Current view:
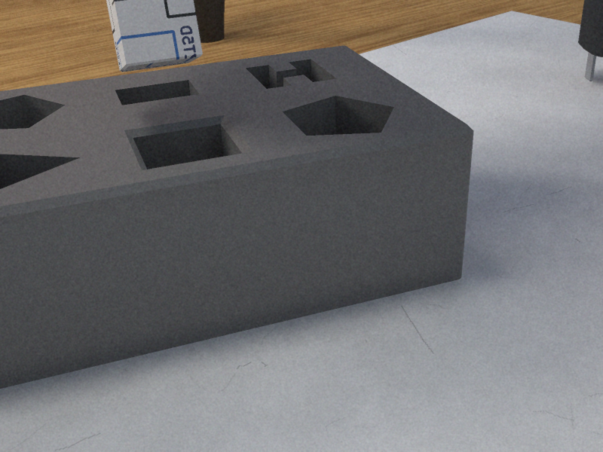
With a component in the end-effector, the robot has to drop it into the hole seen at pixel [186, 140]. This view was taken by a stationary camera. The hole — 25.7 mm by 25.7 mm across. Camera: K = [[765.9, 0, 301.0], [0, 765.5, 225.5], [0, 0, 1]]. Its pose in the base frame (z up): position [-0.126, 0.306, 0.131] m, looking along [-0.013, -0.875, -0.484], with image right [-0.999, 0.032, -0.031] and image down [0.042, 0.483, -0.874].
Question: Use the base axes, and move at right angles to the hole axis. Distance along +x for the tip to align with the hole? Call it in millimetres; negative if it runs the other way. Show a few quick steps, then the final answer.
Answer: Move right ≈ 4.7 mm, along [-0.99, -0.15, 0.00]
Move farther from the camera ≈ -16.3 mm, along [0.15, -0.99, 0.00]
x: 4.7 × -0.99 + -16.3 × 0.15 = -7.1 mm
Final answer: -7.1
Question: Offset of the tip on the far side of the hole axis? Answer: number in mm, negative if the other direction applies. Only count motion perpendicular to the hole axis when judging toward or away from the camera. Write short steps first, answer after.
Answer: Tip at [160, 64], hole at [186, 140]
Gap along the axis ≈ 17.0 mm
Pushed straight in, it lands at [167, 121]
Its miss has a component of 21.0 px farther from the camera
Scale that way ≈ 1.29 px/mm
Offset = 21.0 / 1.29 = 16.3 mm
Final answer: +16.3
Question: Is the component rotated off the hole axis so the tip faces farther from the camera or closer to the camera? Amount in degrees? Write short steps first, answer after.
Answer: If it were straight, the component would be seen about 74° from end-on
It's seen about 94° from end-on
Its rear end leans 94 - 74 = 20° farther from the camera, so its tip points closer to the camera
Final answer: 20° closer
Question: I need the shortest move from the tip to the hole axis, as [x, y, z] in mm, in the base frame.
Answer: [-7.1, 15.4, 0.0]
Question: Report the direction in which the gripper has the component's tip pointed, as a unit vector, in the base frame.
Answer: [-0.11, 0.33, -0.94]
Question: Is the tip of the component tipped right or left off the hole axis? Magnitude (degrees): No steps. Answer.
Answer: 4° right
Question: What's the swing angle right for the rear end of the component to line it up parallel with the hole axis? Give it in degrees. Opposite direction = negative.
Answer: +4
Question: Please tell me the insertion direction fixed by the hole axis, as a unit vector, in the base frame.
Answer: [0.00, 0.00, -1.00]
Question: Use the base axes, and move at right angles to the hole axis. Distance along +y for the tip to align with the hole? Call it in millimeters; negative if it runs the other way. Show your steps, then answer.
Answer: Move right ≈ 4.7 mm, along [-0.99, -0.15, 0.00]
Move farther from the camera ≈ -16.3 mm, along [0.15, -0.99, 0.00]
y: 4.7 × -0.15 + -16.3 × -0.99 = 15.4 mm
Final answer: +15.4
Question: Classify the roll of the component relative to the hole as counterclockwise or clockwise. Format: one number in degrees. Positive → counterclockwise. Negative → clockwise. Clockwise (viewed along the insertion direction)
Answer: 0
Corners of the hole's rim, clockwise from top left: [132, 131], [219, 118], [244, 150], [147, 166]
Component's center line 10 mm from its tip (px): [153, 28]
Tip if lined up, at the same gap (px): [179, 80]
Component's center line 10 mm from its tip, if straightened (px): [155, 29]
